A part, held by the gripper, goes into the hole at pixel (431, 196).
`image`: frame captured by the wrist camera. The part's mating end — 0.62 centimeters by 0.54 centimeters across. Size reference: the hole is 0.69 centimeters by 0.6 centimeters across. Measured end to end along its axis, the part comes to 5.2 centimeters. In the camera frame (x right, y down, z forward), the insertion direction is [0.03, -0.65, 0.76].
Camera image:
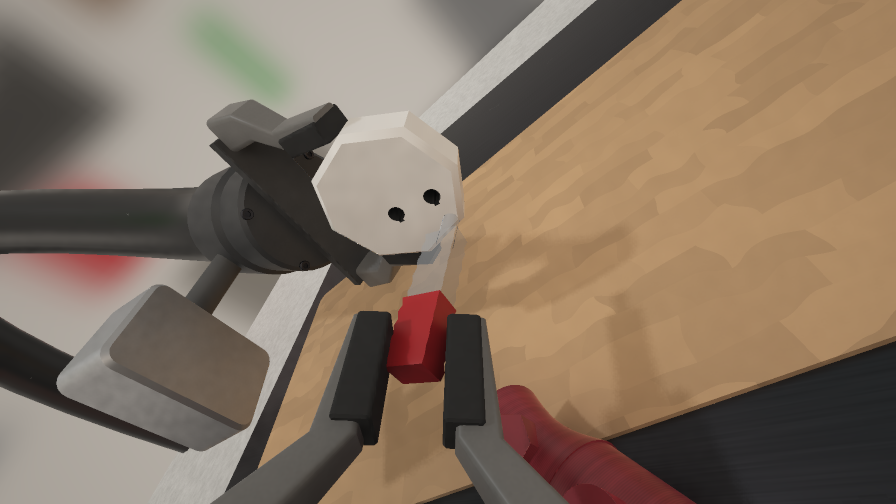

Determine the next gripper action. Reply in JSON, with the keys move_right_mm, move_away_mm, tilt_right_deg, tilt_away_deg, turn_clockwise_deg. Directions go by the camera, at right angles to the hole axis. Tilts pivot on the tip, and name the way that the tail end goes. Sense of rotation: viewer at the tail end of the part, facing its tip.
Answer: {"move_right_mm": -7.0, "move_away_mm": -0.5, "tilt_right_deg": 8, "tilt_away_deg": -6, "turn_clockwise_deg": -2}
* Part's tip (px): [451, 219]
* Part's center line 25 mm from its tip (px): [435, 279]
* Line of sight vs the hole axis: 32.3°
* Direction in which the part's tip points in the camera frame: [0.17, -0.71, 0.68]
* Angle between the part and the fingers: 10.0°
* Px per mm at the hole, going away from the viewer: 2.5
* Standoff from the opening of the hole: 1.18 cm
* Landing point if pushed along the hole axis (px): [452, 199]
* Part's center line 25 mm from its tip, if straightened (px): [448, 274]
